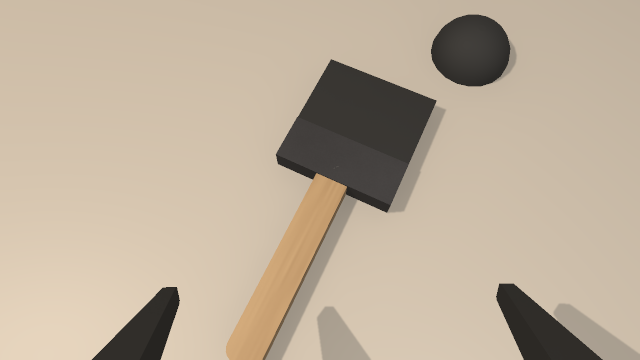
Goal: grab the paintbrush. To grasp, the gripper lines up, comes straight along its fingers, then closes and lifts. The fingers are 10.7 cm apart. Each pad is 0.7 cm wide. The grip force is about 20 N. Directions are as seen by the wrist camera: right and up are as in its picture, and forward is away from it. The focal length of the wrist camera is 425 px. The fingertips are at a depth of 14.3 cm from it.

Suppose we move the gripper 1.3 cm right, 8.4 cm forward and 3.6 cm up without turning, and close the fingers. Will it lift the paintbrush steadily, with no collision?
No
